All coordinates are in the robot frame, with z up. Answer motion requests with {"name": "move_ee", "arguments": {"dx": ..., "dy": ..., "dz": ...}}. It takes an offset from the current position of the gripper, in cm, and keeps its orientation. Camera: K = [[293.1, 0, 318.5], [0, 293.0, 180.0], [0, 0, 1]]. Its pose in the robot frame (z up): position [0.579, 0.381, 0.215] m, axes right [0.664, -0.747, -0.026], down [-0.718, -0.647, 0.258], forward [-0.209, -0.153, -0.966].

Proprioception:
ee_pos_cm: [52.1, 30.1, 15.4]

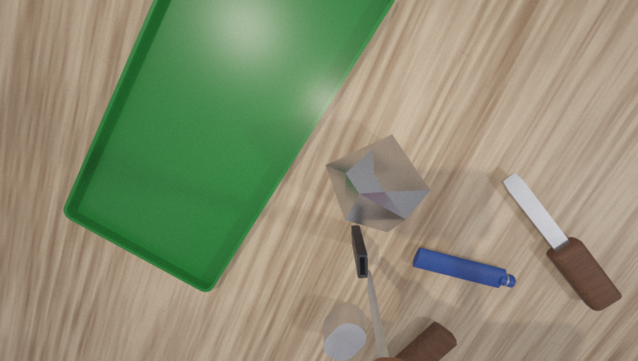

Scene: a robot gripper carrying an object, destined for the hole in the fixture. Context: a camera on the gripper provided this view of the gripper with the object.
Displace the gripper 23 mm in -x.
{"name": "move_ee", "arguments": {"dx": -2.3, "dy": 0.0, "dz": 0.0}}
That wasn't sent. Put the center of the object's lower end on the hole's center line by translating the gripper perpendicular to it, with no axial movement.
{"name": "move_ee", "arguments": {"dx": 0.0, "dy": 0.4, "dz": 0.0}}
